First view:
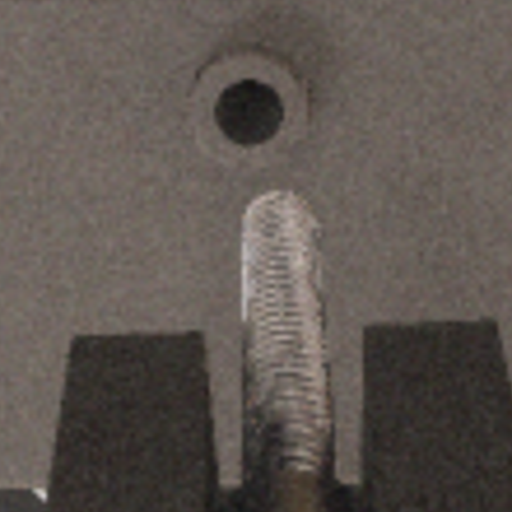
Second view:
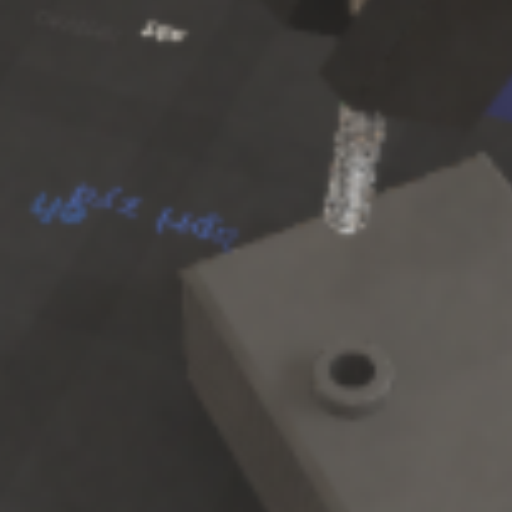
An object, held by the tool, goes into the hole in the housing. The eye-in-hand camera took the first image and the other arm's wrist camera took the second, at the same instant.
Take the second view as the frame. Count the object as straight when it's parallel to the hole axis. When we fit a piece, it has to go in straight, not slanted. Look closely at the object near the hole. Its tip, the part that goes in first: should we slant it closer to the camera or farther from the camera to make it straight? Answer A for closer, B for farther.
B

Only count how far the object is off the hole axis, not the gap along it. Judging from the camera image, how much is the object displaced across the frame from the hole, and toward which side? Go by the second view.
1.4 mm toward the left

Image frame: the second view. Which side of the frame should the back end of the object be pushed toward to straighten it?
Left

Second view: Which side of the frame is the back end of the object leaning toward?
Right

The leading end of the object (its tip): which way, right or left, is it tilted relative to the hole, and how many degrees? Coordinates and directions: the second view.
Left, 6°

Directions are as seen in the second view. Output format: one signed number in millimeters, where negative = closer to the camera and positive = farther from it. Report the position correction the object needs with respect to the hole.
-2.2
